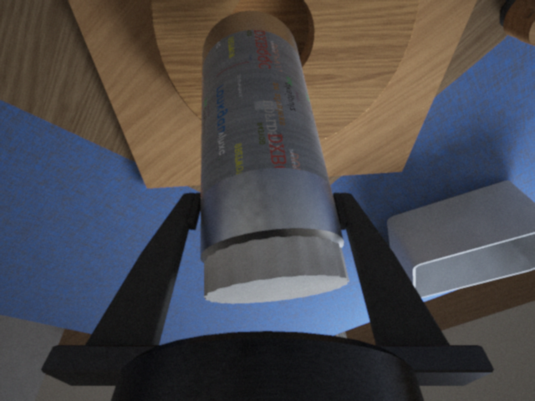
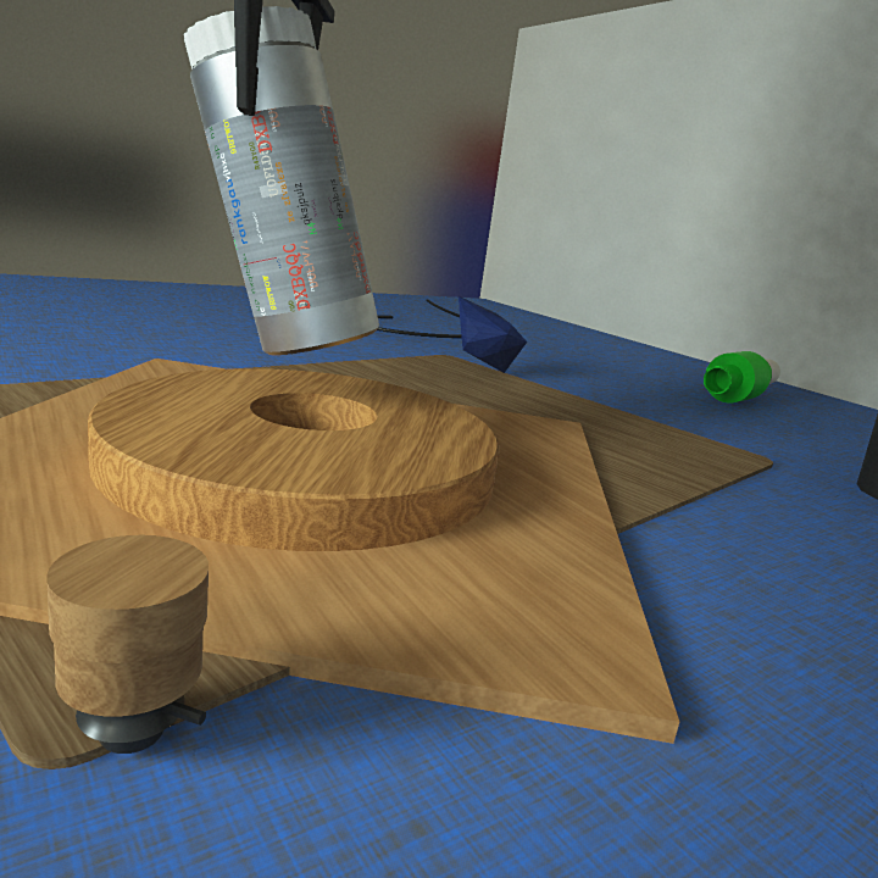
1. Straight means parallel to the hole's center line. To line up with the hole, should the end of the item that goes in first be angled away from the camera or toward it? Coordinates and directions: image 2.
away

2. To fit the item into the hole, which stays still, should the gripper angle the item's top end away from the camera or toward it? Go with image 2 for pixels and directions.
Angle the top end 4 degrees toward the camera.

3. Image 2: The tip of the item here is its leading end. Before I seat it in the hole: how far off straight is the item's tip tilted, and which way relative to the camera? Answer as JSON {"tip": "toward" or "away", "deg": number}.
{"tip": "toward", "deg": 4}

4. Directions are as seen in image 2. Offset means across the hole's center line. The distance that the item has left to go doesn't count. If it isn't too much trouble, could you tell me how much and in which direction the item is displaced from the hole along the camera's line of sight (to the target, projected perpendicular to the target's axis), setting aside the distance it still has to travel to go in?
16 mm away from the camera

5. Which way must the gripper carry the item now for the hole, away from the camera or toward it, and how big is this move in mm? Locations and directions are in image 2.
Toward the camera, 16 mm.

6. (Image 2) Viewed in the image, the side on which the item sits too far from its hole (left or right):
Right

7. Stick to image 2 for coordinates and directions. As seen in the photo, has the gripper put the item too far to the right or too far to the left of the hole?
It has put it too far to the right.

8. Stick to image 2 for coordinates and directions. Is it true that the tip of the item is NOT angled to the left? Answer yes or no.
yes

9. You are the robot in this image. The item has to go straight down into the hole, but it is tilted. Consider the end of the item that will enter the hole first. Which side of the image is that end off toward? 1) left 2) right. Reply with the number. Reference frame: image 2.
2
